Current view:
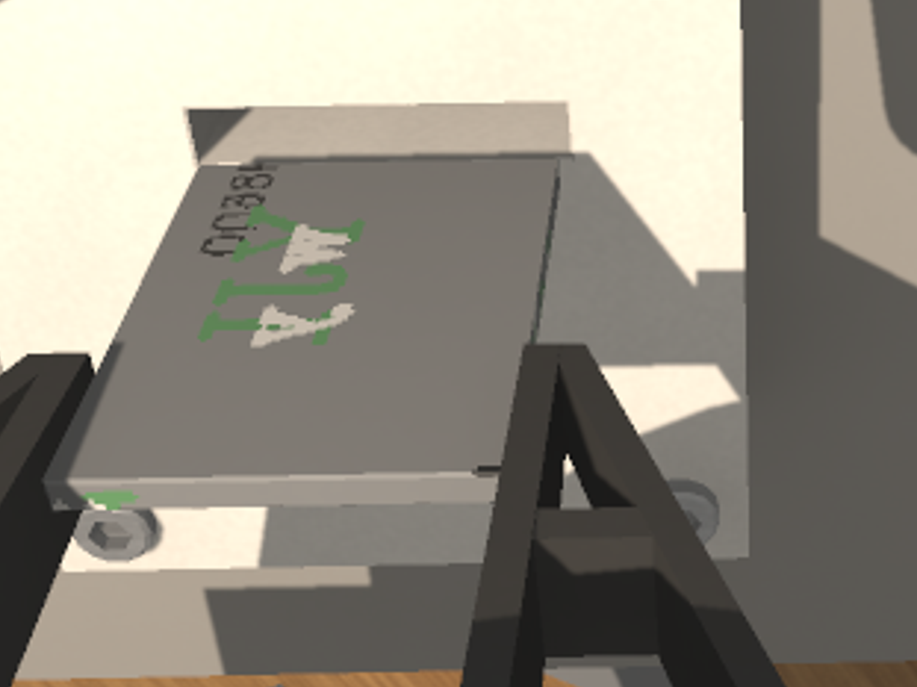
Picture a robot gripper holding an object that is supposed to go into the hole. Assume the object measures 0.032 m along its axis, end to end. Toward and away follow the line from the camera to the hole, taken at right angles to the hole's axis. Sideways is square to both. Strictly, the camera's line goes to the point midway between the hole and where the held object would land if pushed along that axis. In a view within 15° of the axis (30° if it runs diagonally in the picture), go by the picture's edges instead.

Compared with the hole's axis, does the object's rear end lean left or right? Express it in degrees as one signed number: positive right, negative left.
0
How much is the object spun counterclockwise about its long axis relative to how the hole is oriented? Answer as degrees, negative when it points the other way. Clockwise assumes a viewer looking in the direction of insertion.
0
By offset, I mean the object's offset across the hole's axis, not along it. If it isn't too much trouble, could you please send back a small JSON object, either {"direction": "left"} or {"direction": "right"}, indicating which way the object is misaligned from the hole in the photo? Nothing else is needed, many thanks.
{"direction": "right"}
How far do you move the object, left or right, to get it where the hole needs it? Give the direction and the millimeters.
1 mm left
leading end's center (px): (381, 173)
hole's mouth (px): (380, 135)
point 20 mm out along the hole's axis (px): (325, 300)
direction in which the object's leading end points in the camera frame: [-0.02, -0.53, 0.85]
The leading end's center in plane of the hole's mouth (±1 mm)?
no
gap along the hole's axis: 5 mm
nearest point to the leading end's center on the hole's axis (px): (367, 173)
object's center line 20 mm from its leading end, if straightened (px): (323, 352)
